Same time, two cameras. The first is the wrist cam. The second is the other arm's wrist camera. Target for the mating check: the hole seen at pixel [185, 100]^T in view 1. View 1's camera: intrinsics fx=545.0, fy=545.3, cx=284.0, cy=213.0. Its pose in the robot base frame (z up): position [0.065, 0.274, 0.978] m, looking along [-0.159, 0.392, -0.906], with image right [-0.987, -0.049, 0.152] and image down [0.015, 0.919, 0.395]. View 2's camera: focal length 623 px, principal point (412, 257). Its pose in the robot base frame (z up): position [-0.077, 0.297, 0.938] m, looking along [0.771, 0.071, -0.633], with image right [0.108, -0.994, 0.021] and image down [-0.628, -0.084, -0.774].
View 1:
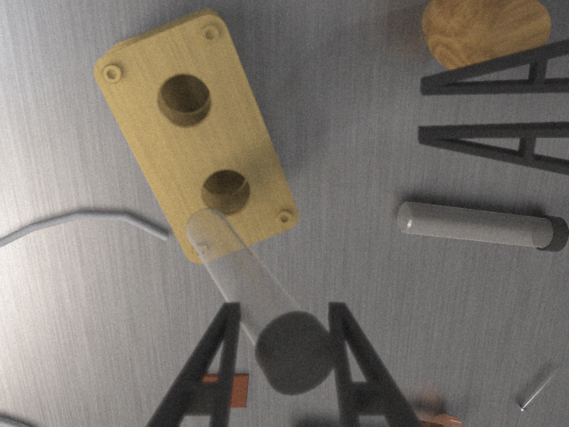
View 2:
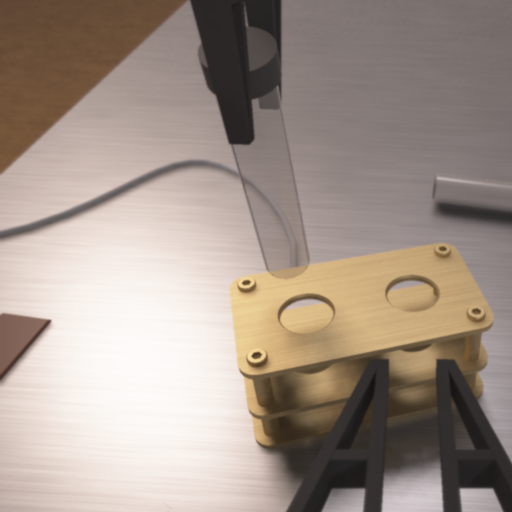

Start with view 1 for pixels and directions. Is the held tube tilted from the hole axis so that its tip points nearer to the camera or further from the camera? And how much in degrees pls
Further, 2°

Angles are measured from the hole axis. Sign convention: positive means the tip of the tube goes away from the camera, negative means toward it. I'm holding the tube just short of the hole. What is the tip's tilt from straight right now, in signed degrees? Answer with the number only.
2

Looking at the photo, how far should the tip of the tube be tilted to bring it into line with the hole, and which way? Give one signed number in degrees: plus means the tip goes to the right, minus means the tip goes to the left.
14°

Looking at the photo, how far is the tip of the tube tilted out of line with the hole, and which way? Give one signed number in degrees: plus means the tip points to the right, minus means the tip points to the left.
-14°

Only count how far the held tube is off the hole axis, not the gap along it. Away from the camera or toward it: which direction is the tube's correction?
Toward the camera.

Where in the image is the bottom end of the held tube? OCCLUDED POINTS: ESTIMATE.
(205, 226)

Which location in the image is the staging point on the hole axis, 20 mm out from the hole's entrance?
(184, 115)

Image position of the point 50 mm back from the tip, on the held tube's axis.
(260, 303)

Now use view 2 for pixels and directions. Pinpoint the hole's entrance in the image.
(412, 292)

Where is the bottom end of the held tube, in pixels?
(287, 262)

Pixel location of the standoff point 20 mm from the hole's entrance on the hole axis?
(413, 243)

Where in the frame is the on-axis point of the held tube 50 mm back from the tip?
(258, 138)

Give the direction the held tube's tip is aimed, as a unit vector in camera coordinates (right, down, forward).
[-0.02, 0.59, 0.80]

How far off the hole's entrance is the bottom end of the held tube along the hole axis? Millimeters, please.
13.1 mm

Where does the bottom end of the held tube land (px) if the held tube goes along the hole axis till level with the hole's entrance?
(292, 294)

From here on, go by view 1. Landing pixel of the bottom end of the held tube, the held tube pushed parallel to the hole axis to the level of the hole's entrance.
(204, 210)
